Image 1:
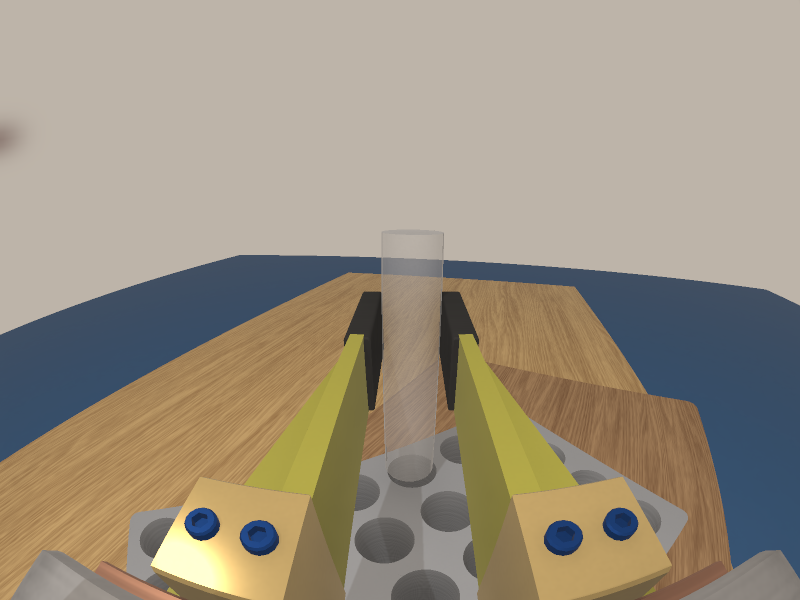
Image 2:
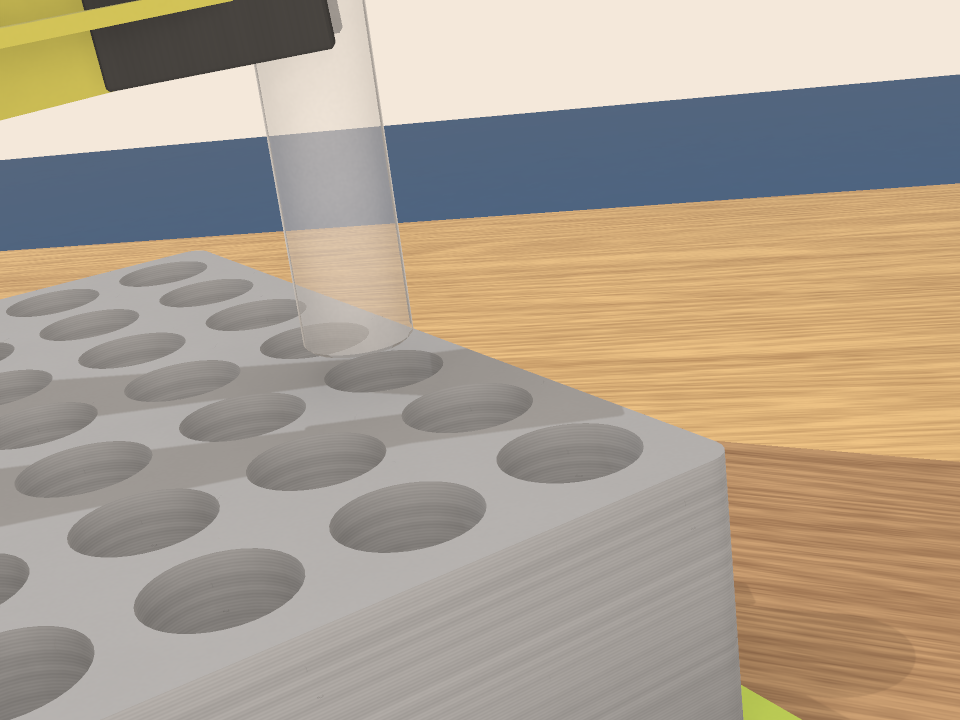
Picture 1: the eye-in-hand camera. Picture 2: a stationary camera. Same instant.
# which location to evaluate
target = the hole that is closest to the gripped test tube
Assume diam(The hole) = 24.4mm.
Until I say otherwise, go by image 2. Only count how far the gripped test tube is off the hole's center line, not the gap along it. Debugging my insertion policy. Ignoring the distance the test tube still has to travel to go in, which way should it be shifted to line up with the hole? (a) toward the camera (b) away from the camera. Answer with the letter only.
a
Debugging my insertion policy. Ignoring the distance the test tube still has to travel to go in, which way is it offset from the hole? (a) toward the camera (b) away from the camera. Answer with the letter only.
b
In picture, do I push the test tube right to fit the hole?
Yes
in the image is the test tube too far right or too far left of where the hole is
too far left
